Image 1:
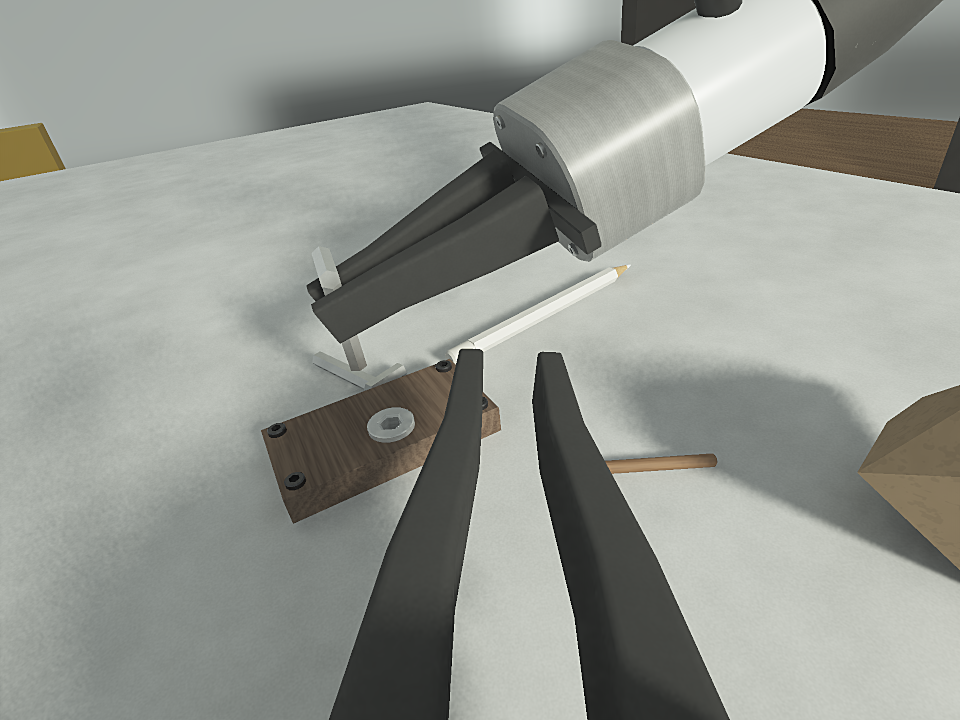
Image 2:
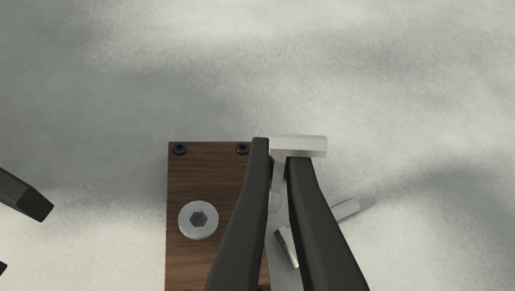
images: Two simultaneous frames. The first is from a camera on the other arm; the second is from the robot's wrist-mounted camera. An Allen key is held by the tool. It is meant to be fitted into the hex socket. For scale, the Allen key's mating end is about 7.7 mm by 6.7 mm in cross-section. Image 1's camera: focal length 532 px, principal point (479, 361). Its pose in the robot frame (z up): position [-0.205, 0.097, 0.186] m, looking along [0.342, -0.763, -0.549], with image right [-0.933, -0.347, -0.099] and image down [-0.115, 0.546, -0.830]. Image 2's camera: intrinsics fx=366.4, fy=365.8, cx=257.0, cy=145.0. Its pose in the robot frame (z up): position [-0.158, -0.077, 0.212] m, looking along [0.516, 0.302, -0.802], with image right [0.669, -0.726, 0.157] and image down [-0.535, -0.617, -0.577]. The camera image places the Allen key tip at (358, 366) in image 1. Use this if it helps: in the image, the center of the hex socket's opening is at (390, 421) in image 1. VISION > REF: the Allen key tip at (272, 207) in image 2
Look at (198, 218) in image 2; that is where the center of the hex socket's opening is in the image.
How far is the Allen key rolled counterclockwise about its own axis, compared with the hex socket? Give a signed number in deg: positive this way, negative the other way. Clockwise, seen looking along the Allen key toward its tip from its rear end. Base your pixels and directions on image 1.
-9
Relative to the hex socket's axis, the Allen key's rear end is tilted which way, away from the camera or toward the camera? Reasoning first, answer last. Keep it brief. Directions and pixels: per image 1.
Tip at (358, 366)
30 mm back along its center line: (338, 306)
If it were straight, that would be at (340, 300)
The difference has a component of 4.4 px toward the camera
At about 1.13 px/mm, that's 4.4 / 1.13 = 3.9 mm
Its rear end leans asin(3.9 / 30) = 7° that way, so its tip points away from the camera
Answer: toward
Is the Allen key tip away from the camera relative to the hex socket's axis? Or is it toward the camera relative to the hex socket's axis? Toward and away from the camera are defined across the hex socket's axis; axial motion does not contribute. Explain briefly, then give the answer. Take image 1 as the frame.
Image 1: tip at (358, 366), hex socket at (390, 421)
Image 2: tip at (272, 207), hex socket at (198, 218)
Let g be the gap along the axis, d the offset away from image 1's camera, and s the offset to the right in image 1
s ≈ -6.4 mm
In image 1 it looks 25.0 mm out along the axis: 0.79 g + 0.61 d + 0.01 s = 25.0
In image 2 it looks 31.7 mm across the axis (right is positive): 0.99 d - 0.11 s = 31.7
Solving: g = 7.6 mm, d = 31.3 mm
Answer: away
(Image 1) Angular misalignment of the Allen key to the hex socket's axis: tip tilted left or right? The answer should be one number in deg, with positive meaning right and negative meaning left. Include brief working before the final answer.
Tip at (358, 366)
30 mm back along its center line: (338, 306)
If it were straight, that would be at (340, 300)
The difference has a component of 3.3 px left
At about 2.74 px/mm, that's 3.3 / 2.74 = 1.2 mm
Its rear end leans asin(1.2 / 30) = 2° that way, so its tip points right
Answer: 2
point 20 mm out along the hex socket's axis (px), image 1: (379, 377)
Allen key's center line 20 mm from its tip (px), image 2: (276, 182)
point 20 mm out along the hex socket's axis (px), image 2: (200, 197)
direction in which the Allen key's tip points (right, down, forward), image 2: [-0.03, 0.62, 0.78]
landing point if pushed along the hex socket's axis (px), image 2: (269, 214)
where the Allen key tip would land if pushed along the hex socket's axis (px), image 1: (362, 381)
